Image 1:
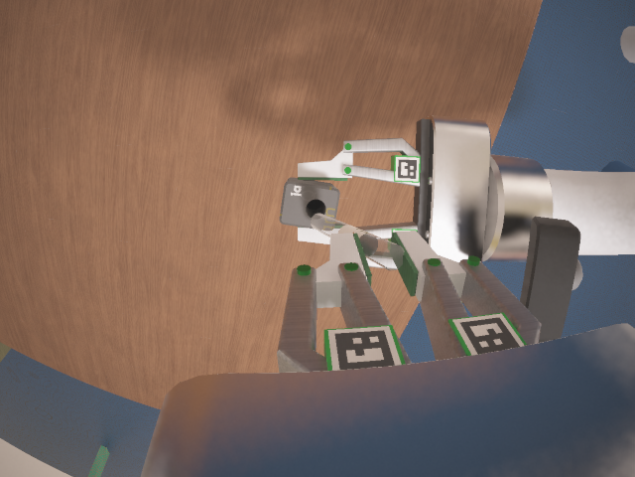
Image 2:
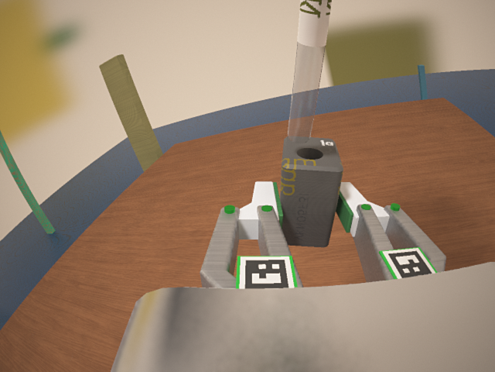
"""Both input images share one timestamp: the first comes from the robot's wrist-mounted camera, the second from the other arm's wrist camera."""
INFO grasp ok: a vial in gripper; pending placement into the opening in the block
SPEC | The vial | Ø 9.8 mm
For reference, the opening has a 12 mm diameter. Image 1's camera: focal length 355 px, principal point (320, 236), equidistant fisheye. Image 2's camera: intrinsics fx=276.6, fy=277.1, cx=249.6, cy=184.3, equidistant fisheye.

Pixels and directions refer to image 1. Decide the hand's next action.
Swing the vial's rear end 16.2° left, pivoting on its tip. Move the vial 0.9 mm left and 5.8 mm up in the image. Then push it straight in.
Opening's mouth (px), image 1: (316, 209)
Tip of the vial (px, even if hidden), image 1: (318, 221)
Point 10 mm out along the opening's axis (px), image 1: (316, 211)
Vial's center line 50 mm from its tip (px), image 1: (354, 238)
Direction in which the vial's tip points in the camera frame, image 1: [-0.33, -0.19, 0.92]
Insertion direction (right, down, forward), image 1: [-0.05, -0.22, 0.97]
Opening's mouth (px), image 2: (309, 153)
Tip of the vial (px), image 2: (298, 136)
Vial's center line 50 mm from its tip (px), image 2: (314, 20)
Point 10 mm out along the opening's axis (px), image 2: (311, 132)
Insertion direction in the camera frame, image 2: [0.02, 0.85, 0.53]
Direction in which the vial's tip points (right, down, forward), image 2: [0.00, 0.66, 0.75]
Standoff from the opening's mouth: 8.3 mm
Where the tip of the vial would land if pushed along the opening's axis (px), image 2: (297, 154)
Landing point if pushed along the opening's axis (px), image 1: (317, 218)

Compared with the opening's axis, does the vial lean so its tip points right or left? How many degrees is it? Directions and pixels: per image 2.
Left, 4.5°

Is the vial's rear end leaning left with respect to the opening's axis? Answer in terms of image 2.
No
